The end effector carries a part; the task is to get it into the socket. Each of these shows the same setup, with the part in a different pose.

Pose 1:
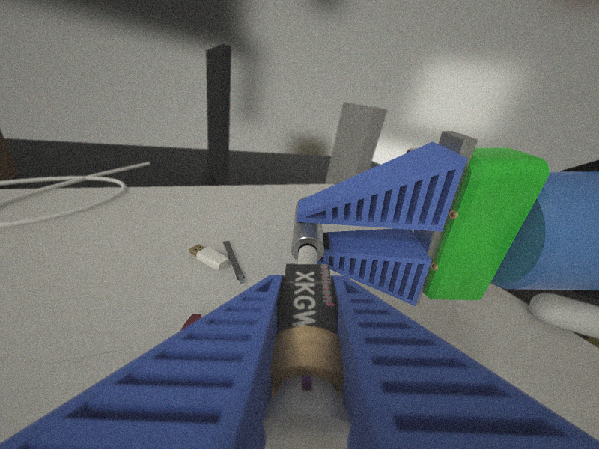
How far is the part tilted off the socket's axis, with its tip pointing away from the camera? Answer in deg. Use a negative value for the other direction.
0
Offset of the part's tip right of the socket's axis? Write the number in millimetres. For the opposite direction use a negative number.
0.0
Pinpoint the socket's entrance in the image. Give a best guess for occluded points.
(307, 251)
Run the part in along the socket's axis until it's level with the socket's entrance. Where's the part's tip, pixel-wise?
(307, 247)

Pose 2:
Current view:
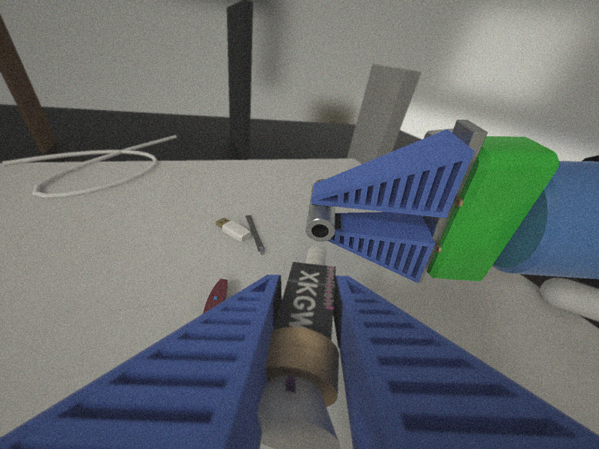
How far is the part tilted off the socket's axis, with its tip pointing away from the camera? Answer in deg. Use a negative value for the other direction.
5
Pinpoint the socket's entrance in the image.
(320, 231)
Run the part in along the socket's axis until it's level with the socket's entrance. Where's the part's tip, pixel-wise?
(320, 223)

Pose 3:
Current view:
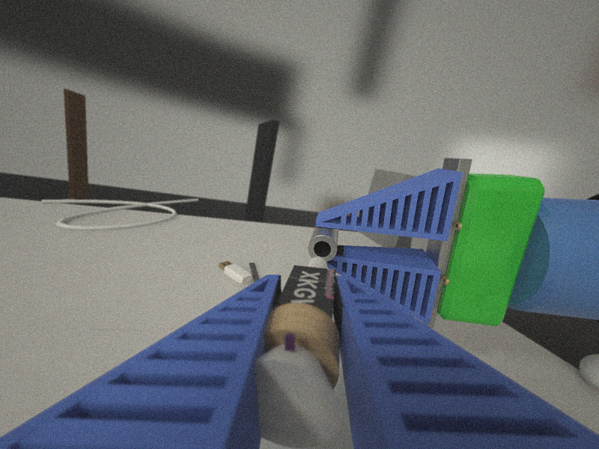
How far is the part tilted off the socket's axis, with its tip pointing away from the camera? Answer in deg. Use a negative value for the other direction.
0
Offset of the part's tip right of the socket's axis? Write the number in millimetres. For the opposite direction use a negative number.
-0.2
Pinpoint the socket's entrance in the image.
(322, 249)
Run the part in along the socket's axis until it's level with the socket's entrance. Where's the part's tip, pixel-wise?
(321, 249)

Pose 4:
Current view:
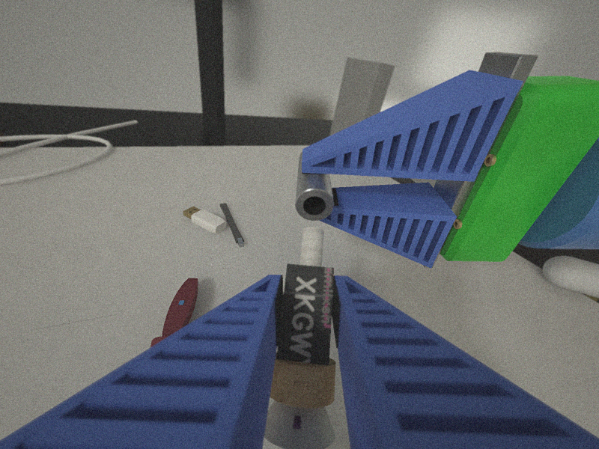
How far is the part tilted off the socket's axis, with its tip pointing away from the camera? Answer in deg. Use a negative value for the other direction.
-33
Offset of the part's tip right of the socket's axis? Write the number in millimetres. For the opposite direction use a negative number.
-0.6
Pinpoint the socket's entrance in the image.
(314, 205)
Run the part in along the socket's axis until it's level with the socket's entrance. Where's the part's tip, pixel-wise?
(313, 218)

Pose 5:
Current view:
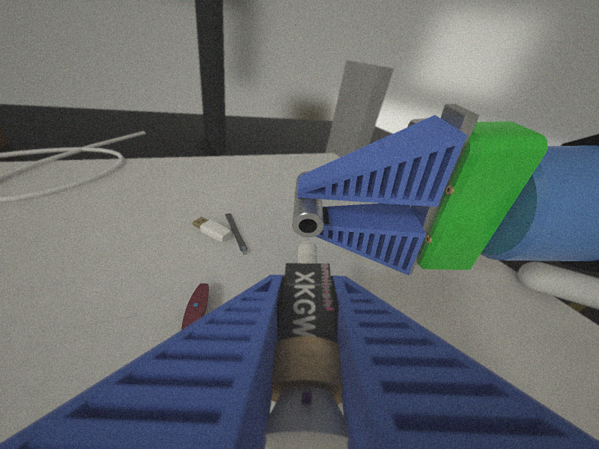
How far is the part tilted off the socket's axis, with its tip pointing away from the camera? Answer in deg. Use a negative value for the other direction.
0
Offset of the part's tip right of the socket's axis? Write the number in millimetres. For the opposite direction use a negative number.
0.0
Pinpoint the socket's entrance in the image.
(307, 226)
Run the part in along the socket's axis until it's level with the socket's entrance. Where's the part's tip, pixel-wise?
(307, 226)

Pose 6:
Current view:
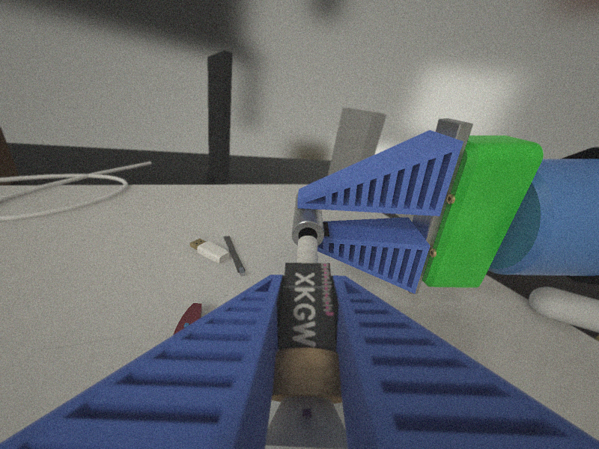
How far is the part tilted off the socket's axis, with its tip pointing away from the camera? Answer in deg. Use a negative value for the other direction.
-18
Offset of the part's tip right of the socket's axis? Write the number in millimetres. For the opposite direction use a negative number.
0.0
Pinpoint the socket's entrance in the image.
(307, 235)
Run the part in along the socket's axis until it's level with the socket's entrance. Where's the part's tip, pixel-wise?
(307, 228)

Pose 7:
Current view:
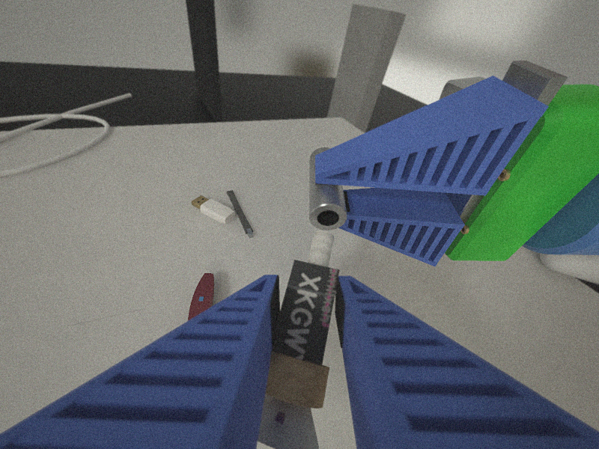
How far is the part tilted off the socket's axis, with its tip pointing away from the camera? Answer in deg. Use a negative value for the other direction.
-14
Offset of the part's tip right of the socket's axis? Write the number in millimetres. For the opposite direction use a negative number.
-2.1
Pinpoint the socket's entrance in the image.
(328, 218)
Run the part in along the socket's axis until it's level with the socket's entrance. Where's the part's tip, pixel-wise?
(323, 223)

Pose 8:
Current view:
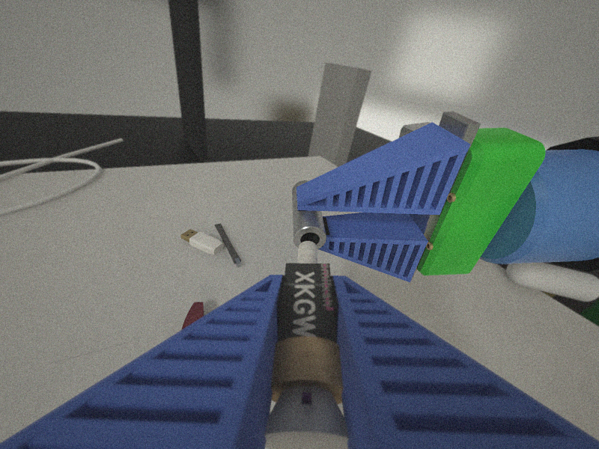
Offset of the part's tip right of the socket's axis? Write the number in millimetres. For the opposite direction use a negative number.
-1.5
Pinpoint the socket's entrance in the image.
(310, 239)
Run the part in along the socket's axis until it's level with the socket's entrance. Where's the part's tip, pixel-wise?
(306, 236)
